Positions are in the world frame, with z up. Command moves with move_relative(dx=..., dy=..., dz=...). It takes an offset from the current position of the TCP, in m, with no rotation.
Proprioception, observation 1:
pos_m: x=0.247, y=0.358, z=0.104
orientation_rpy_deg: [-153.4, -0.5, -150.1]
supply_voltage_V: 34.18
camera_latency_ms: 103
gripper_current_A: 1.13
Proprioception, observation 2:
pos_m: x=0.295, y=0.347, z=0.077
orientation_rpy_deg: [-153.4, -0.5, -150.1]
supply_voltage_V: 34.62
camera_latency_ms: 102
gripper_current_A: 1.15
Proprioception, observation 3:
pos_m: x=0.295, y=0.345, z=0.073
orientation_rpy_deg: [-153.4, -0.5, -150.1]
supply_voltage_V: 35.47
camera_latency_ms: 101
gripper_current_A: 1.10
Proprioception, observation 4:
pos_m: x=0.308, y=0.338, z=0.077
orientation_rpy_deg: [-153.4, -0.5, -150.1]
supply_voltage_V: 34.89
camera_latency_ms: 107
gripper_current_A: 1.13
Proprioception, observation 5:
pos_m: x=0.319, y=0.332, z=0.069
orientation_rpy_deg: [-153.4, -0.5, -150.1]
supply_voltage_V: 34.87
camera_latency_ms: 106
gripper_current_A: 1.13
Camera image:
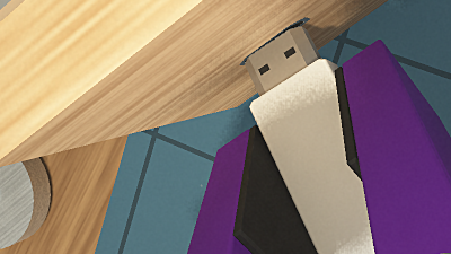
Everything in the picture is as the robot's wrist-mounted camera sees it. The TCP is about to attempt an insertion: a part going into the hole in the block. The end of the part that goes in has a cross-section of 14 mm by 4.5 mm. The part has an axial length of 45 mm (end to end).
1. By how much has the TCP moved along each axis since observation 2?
x=0.024, y=-0.015, z=-0.008
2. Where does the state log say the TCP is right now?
x=0.319, y=0.332, z=0.069
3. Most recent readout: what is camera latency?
106 ms
